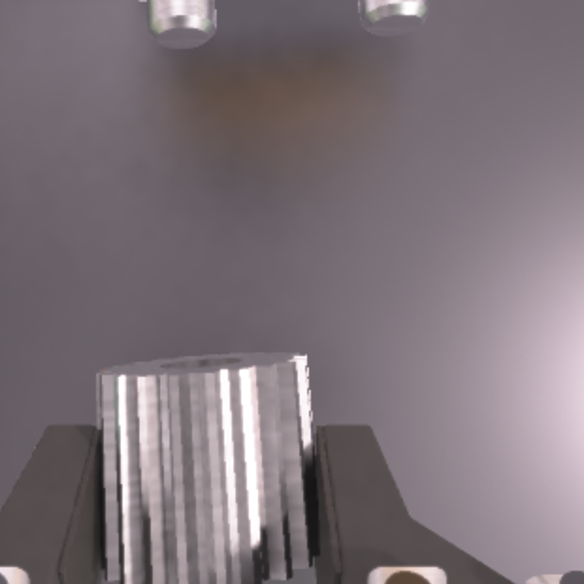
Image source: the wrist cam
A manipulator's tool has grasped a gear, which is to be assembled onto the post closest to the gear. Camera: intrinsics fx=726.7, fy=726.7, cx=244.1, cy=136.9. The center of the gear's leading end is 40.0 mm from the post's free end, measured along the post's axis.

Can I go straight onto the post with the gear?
Not yet. Swing the gear's tail end 5° towards the camera, pivoting on its leading end. Move the gear 0.5 mm left and 6.8 mm towards the camera. Then push it straight on.
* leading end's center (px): (202, 363)
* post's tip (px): (182, 38)
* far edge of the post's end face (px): (183, 49)
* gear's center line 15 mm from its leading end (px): (209, 496)
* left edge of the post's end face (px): (156, 39)
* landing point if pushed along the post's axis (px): (187, 59)
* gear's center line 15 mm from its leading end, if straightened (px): (209, 498)
